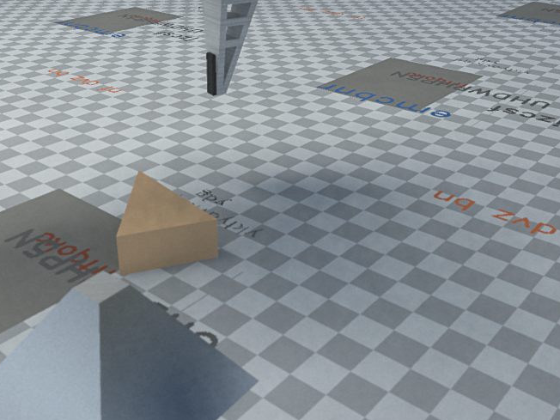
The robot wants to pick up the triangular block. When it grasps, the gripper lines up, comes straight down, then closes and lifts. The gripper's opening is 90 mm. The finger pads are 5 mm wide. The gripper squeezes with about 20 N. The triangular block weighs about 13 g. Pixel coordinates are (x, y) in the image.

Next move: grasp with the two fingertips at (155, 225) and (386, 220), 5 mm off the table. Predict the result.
A finger hits the triangular block on the way in.
